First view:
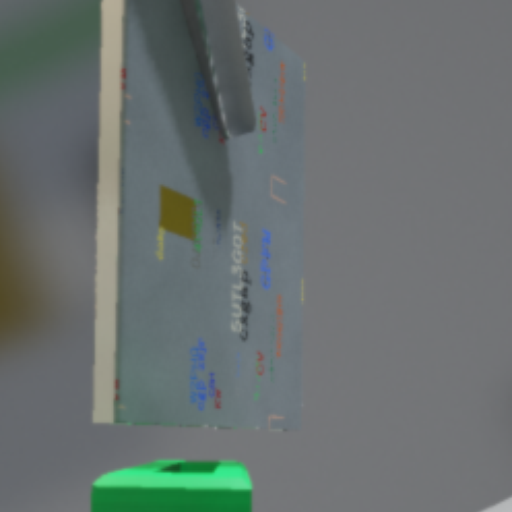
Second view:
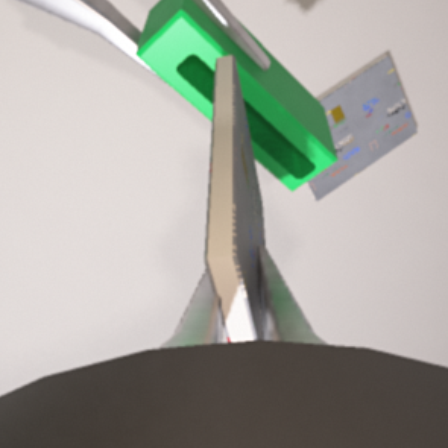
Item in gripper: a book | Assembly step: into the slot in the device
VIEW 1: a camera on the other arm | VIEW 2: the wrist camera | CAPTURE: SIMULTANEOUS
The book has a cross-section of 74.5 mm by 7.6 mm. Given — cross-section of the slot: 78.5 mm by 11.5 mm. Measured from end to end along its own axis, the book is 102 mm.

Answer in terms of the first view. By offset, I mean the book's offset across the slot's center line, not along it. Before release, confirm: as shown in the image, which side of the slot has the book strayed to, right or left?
Right

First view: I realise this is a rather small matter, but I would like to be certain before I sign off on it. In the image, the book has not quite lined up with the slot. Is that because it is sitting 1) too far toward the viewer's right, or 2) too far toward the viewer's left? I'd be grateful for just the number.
1

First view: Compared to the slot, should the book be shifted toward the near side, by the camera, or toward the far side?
Toward the far side, 1.3 mm.

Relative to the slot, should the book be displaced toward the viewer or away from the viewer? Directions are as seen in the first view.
Away from the viewer
